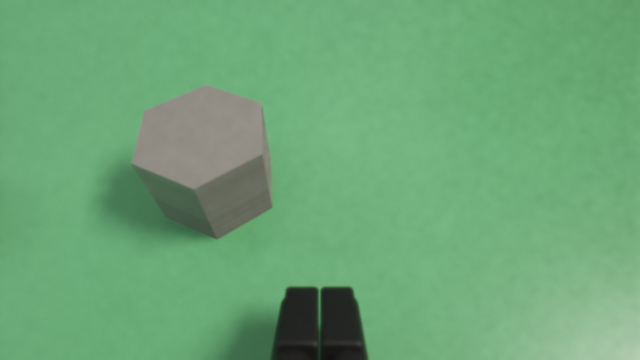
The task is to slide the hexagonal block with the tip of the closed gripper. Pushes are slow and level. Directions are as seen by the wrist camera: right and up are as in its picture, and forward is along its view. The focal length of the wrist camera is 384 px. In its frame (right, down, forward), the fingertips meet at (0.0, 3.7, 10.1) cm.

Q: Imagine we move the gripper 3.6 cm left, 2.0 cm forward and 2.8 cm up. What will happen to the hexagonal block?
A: It slides, and turns clockwise by about 25° (seen from above).
